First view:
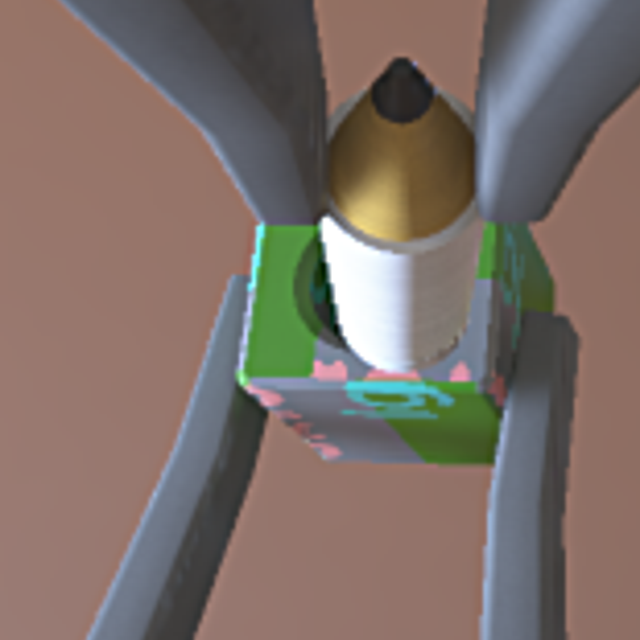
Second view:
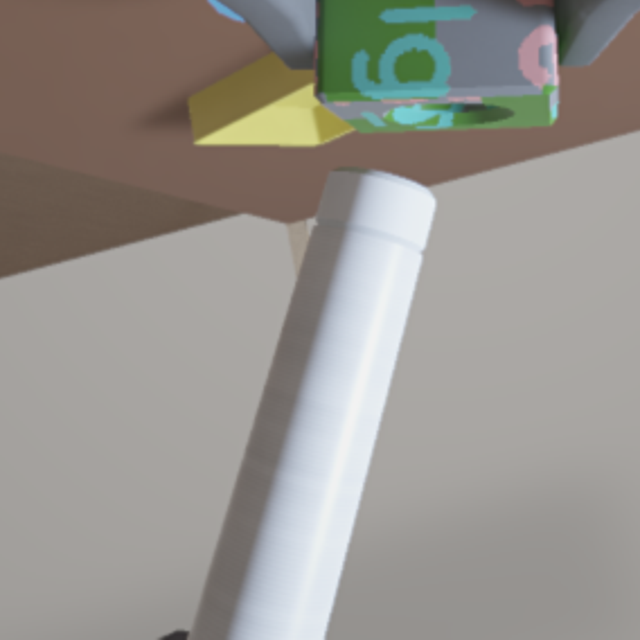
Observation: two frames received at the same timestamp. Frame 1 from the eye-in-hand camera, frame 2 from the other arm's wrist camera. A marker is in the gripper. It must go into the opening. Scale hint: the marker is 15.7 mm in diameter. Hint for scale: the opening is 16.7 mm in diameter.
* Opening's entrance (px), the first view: (367, 278)
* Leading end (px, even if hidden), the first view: (404, 310)
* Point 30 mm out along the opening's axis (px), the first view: (298, 186)
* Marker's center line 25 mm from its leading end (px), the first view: (404, 262)
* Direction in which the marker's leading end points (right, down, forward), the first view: [-0.02, 0.32, 0.95]
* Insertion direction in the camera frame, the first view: [0.23, 0.44, 0.87]
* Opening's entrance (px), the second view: (448, 115)
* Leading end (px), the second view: (383, 181)
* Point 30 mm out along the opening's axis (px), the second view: (452, 320)
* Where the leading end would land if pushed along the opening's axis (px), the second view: (383, 108)
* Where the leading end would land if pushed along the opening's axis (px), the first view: (425, 337)
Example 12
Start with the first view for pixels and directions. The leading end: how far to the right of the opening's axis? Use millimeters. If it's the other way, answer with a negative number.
+7.9
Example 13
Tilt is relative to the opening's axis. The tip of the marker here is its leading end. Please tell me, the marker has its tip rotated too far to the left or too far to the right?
Too far to the left.
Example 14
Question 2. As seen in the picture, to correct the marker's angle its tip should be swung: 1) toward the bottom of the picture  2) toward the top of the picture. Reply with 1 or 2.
1
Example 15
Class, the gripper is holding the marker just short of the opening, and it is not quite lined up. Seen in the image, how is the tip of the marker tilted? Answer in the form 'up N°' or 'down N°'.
up 8°
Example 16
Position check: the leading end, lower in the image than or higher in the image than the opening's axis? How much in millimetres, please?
8.9 mm lower
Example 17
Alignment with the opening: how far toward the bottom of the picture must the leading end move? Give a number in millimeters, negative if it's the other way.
-8.9
